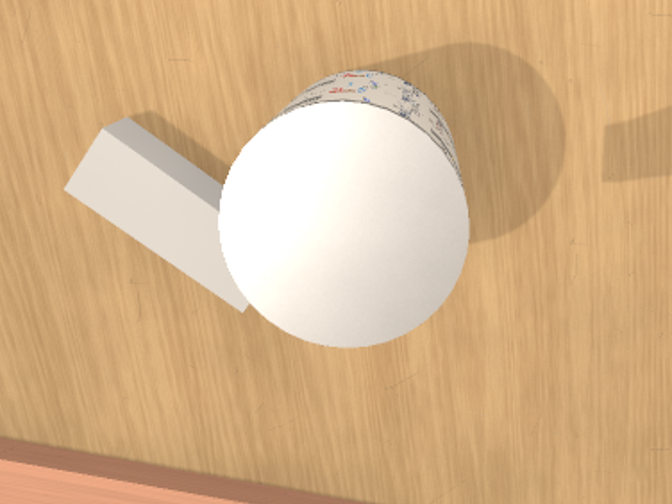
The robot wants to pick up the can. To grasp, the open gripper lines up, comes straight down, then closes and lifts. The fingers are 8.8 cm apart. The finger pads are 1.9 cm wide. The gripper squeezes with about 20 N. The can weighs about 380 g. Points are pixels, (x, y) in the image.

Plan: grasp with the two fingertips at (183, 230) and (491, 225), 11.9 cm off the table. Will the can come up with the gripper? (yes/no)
no
